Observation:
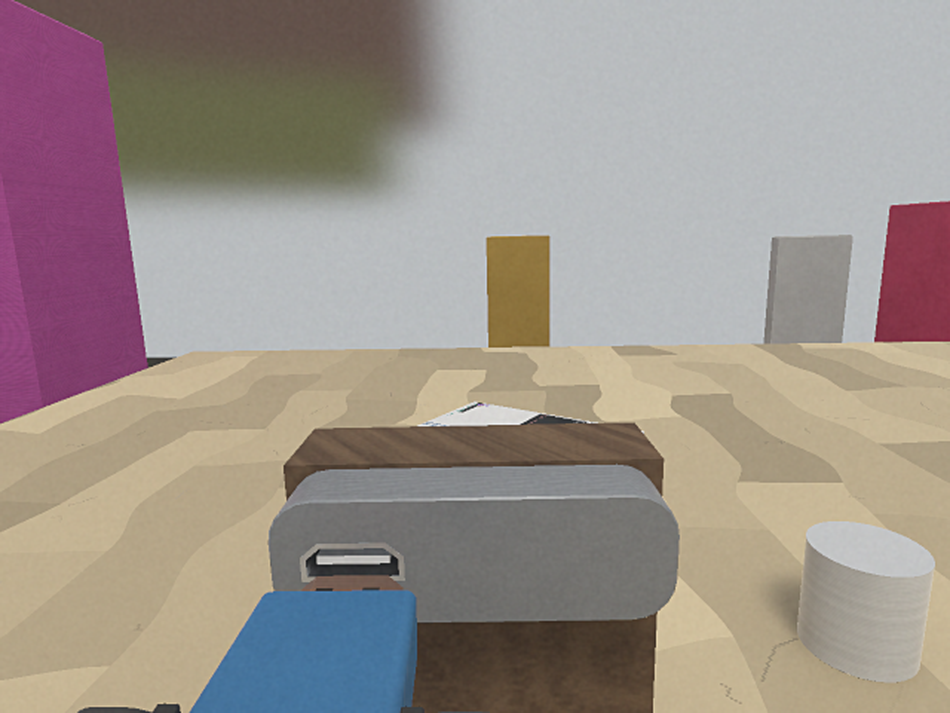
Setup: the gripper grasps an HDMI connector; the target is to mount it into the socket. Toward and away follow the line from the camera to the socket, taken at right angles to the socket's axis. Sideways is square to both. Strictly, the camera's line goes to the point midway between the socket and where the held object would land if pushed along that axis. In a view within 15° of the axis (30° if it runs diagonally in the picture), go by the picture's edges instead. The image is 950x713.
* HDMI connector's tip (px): [353, 590]
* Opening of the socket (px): [352, 562]
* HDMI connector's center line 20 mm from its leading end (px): [319, 687]
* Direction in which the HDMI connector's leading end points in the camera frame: [-0.03, -0.12, 0.99]
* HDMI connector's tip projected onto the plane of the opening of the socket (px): [363, 561]
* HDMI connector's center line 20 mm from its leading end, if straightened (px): [313, 700]
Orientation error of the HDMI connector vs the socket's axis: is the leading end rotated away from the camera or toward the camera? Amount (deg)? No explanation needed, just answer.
Away, 5.2 degrees
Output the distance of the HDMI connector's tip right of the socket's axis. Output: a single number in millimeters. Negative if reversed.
1.6
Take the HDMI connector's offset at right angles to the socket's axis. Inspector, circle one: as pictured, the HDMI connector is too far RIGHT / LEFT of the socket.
Right
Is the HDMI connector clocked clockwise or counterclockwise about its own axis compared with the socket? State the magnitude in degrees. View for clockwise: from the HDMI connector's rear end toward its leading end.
Clockwise, 1.6 degrees
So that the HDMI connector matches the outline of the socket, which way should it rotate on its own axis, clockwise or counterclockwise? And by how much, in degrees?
Counterclockwise, 1.6 degrees
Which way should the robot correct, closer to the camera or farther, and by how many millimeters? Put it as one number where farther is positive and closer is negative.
+0.9 mm
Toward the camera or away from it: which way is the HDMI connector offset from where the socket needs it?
Toward
